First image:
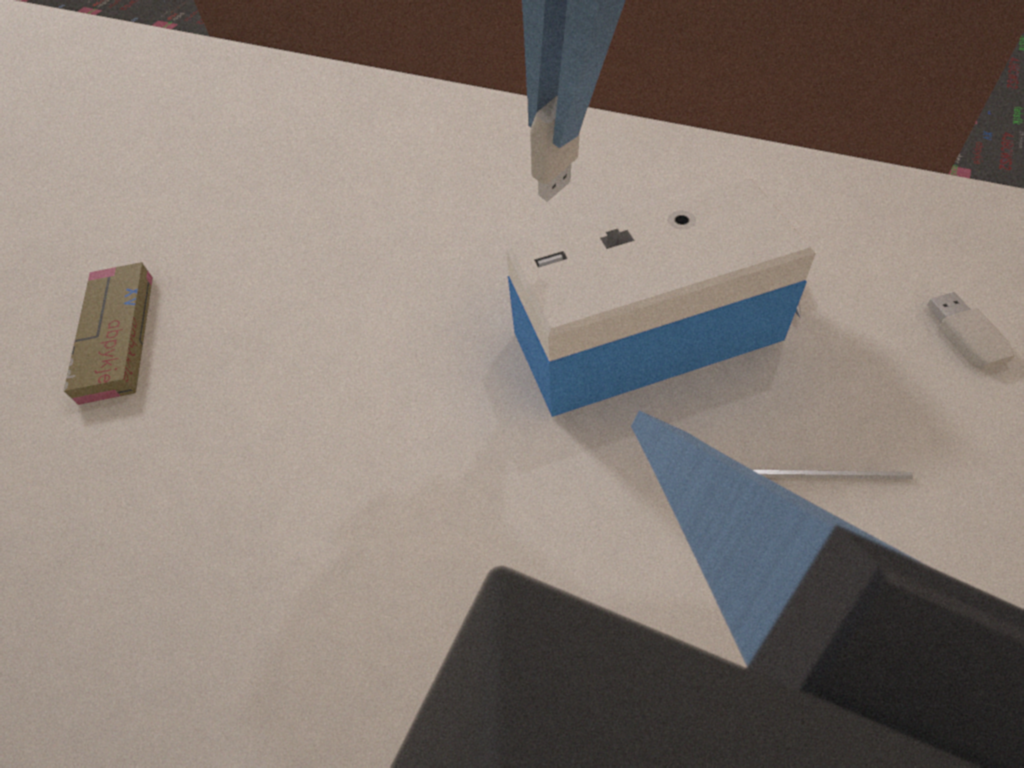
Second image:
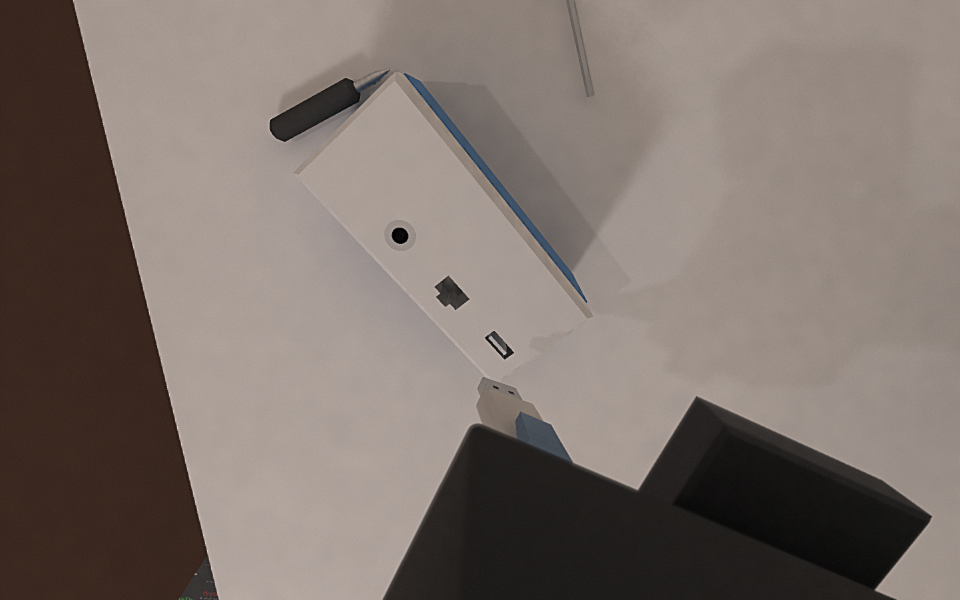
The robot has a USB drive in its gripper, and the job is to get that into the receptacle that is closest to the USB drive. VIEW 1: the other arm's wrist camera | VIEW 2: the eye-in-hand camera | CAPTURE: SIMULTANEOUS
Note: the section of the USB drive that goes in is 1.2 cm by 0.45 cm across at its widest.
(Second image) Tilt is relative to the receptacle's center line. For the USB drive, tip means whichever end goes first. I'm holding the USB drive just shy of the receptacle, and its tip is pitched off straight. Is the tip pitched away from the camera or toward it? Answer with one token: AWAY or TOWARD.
AWAY

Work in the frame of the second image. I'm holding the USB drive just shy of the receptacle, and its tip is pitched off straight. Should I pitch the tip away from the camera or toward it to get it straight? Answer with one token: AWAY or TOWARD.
TOWARD

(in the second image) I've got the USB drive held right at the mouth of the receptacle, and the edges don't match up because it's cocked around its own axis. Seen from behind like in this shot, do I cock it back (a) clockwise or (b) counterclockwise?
a

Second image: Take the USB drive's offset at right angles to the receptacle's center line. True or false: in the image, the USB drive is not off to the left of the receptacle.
False

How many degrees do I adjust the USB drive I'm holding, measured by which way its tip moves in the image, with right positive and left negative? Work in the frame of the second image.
12°

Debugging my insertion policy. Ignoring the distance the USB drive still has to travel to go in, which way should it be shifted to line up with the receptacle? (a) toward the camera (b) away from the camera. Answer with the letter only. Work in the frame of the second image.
b
